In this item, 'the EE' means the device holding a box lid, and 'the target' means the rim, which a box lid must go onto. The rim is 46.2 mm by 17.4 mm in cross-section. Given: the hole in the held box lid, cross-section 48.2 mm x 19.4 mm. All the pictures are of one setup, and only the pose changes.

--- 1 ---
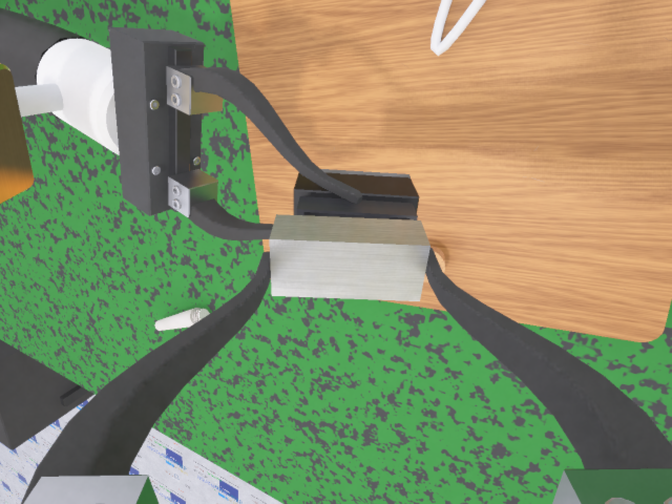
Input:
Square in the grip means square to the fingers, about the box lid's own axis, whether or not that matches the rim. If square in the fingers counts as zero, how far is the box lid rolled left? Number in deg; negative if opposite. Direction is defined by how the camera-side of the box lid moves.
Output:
-5
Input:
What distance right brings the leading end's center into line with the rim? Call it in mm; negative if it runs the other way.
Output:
3.4
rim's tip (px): (355, 233)
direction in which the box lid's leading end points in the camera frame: [0.00, -0.52, 0.85]
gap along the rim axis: 10.2 mm

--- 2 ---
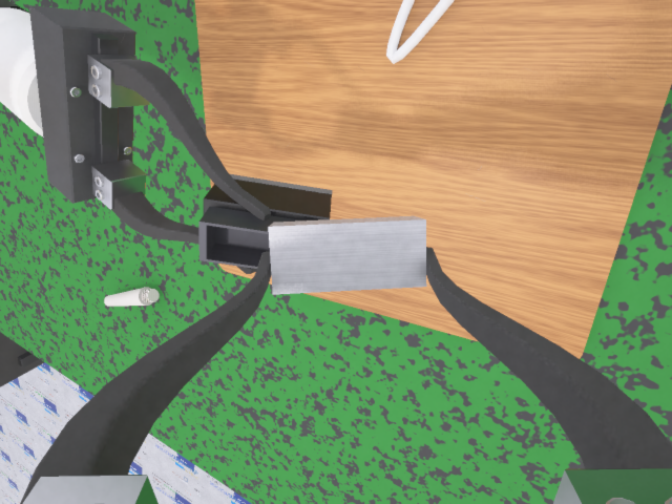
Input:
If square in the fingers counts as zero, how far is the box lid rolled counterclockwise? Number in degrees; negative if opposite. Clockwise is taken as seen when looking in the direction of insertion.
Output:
1
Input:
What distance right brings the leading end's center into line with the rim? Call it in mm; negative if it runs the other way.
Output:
-32.1
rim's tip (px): (259, 250)
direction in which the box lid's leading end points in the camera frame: [-0.04, -0.15, 0.99]
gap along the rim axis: 6.0 mm

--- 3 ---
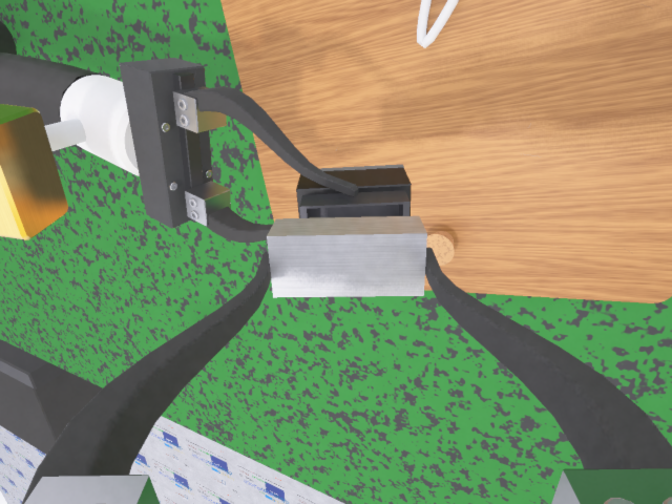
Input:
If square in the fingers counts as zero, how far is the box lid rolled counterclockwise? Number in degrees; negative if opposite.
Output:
0
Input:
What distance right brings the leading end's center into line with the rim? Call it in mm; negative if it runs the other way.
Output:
3.4
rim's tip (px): (355, 223)
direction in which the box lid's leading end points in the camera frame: [0.04, -0.39, 0.92]
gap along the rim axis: 26.8 mm

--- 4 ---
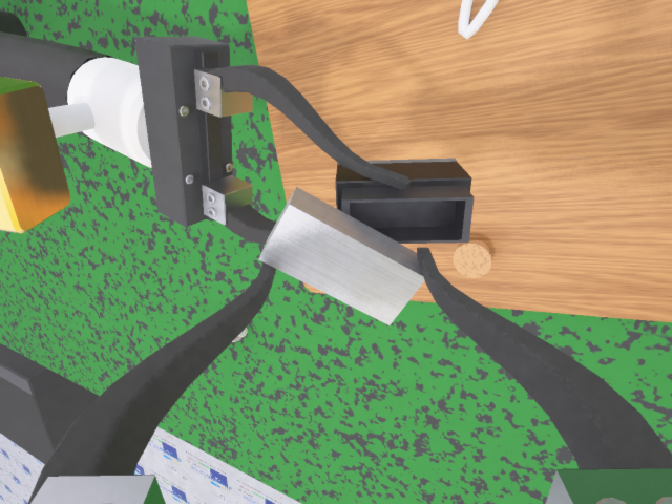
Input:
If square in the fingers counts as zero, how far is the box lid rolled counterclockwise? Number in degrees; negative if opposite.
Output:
-32
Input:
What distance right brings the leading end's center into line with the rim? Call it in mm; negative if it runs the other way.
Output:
23.5
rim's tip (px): (406, 221)
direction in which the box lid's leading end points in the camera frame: [0.04, -0.45, 0.89]
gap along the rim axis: 1.4 mm

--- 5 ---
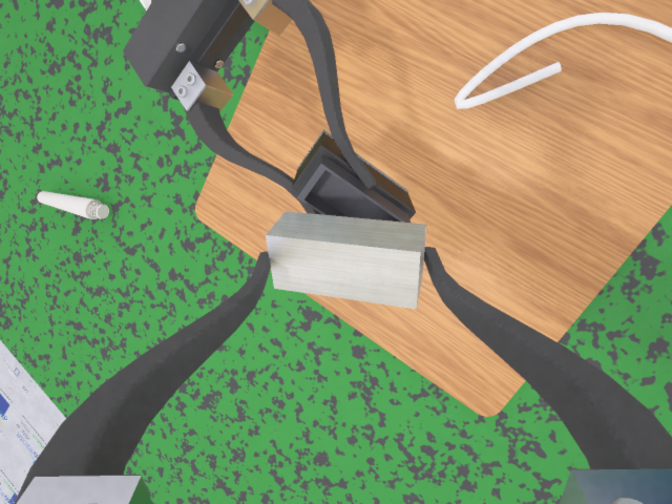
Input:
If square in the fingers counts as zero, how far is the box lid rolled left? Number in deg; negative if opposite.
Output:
1
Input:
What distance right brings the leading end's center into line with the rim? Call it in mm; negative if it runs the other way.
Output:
1.6
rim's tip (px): (355, 212)
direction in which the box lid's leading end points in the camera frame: [0.28, -0.53, 0.80]
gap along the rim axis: 21.9 mm

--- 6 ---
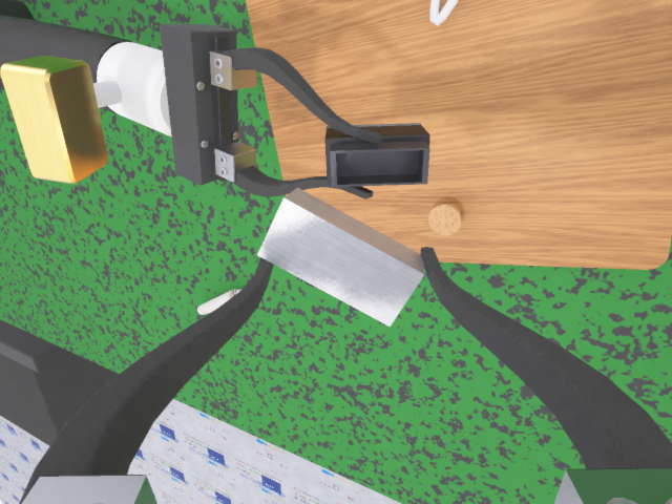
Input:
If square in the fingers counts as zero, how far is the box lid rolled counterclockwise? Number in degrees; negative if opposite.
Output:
-29
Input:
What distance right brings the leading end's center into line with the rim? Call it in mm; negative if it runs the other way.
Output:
18.2
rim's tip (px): (379, 167)
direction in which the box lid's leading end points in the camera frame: [0.16, -0.34, 0.93]
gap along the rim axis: 55.5 mm

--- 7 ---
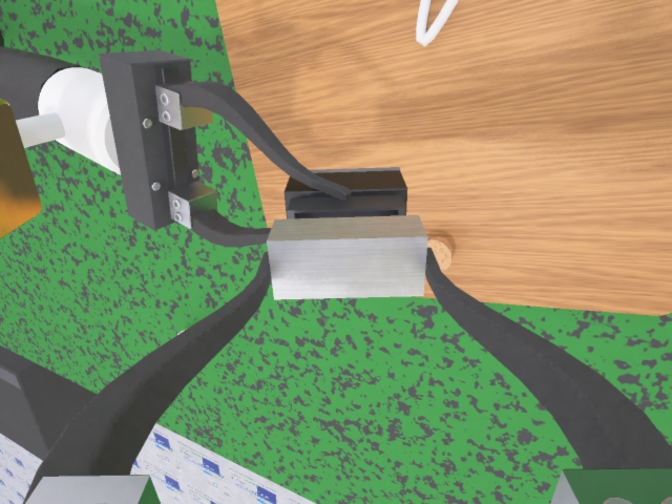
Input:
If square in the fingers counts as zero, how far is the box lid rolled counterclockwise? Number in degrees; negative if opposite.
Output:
0
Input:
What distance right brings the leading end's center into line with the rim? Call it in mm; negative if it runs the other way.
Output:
0.0
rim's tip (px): (346, 229)
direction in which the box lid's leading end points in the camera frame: [0.01, -0.46, 0.89]
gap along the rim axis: 13.9 mm

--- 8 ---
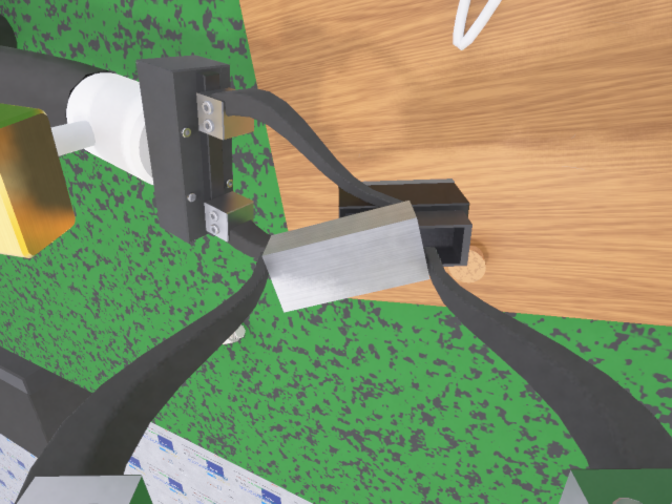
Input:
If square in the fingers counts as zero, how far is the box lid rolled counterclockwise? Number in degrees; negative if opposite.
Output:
14
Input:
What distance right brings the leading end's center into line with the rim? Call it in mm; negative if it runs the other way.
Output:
22.1
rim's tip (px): (407, 247)
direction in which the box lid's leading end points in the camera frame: [0.03, -0.42, 0.91]
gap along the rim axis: 2.2 mm
